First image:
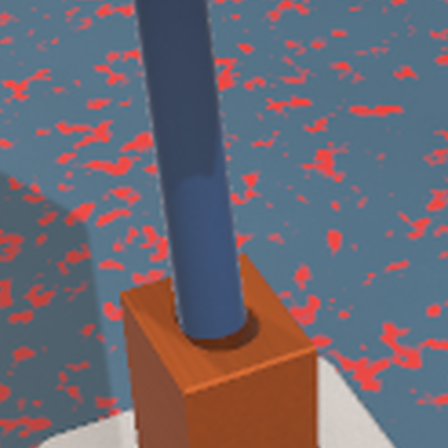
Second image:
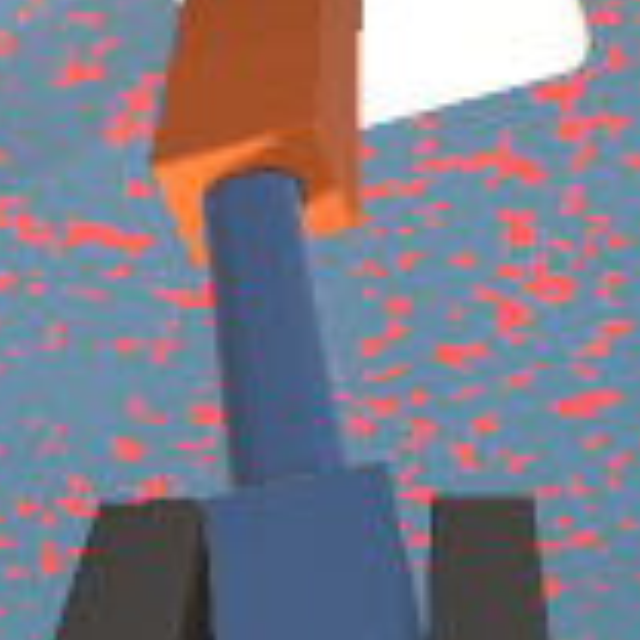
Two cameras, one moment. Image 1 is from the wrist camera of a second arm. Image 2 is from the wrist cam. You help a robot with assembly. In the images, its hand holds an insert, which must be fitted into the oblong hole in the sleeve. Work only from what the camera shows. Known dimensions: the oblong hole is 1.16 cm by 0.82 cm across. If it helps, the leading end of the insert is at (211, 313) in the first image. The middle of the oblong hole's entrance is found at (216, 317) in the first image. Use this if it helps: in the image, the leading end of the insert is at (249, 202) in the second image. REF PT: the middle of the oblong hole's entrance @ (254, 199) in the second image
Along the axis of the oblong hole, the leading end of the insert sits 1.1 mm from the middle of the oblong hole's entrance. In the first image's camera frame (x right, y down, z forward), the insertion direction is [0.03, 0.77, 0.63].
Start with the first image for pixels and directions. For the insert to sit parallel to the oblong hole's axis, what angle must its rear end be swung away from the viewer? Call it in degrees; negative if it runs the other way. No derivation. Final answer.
-9

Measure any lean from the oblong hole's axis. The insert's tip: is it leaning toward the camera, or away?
toward

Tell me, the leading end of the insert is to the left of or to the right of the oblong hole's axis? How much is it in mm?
Left, 0.5 mm

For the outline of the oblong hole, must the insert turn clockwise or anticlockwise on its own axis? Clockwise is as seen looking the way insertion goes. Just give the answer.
Anticlockwise

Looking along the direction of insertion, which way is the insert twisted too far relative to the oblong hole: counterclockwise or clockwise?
clockwise

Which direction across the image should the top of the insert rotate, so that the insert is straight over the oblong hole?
Right

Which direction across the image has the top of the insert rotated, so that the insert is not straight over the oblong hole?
Left

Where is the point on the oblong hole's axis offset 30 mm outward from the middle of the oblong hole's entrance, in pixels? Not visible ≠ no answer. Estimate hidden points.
(200, 97)

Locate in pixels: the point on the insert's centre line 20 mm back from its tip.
(190, 155)

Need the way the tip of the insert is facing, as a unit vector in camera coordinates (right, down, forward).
[0.09, 0.86, 0.50]

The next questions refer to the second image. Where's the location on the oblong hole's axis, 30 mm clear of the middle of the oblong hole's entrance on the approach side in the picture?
(231, 416)

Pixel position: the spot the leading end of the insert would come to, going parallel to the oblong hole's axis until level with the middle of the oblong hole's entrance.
(250, 195)

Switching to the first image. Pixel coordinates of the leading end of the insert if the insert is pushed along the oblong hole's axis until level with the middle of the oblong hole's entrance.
(211, 320)

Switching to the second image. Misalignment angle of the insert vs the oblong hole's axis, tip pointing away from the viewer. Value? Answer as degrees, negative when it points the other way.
+3

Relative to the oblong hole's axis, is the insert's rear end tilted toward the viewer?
Yes
